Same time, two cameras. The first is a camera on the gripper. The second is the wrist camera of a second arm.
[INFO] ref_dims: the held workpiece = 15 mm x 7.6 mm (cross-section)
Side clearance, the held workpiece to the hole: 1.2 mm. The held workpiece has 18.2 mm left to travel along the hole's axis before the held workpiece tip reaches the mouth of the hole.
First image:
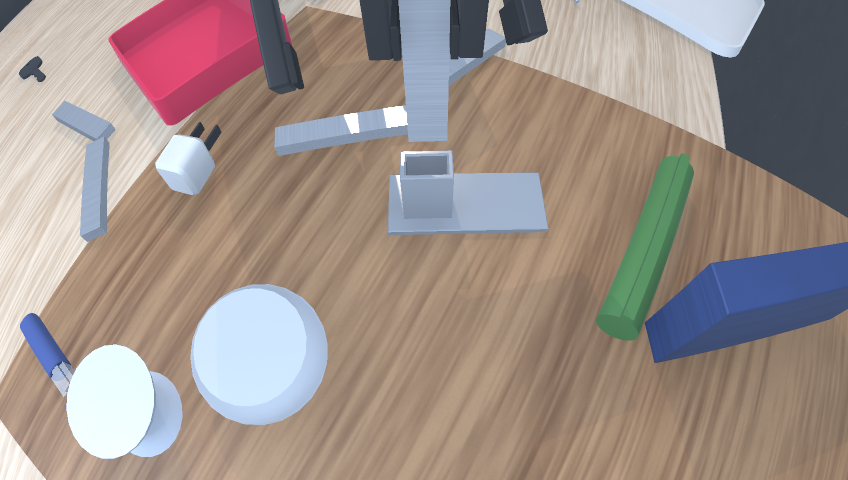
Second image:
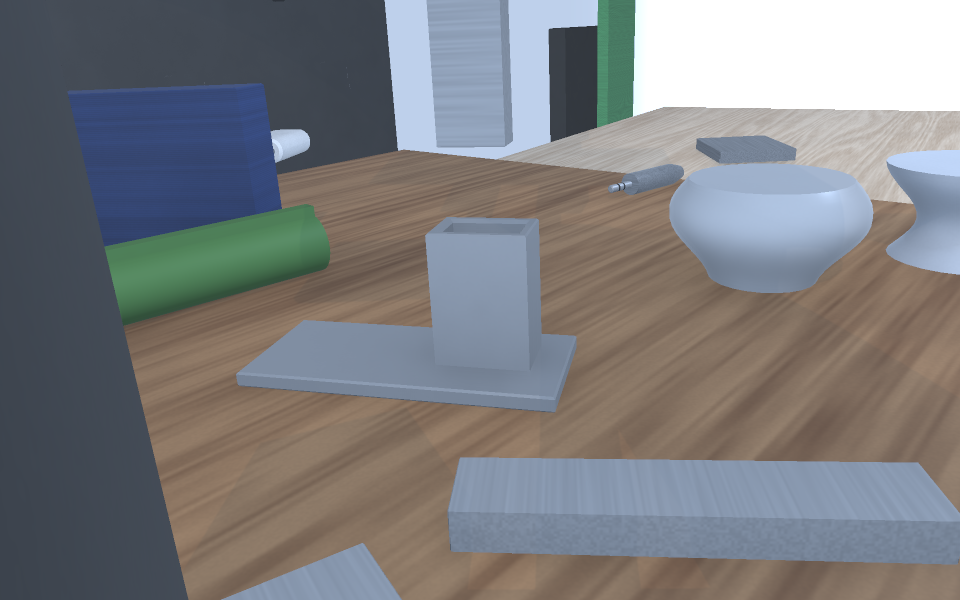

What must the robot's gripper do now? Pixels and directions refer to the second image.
It's lined up and straight, so push it straight in.
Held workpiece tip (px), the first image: (427, 134)
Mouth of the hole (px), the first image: (426, 164)
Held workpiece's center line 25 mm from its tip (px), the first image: (426, 87)
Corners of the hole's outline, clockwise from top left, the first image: (406, 155), (446, 154), (447, 173), (405, 174)
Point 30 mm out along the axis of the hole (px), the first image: (425, 114)
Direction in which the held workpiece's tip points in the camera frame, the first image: [0.02, 0.48, 0.88]
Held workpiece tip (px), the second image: (475, 144)
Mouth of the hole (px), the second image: (483, 225)
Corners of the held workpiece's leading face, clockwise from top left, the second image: (436, 147), (447, 142), (513, 141), (505, 147)
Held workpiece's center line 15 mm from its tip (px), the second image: (471, 71)
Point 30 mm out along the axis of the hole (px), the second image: (476, 87)
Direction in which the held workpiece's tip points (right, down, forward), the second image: [0.05, 0.94, 0.35]
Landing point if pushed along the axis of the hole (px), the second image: (479, 226)
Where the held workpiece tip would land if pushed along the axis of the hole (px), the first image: (428, 162)
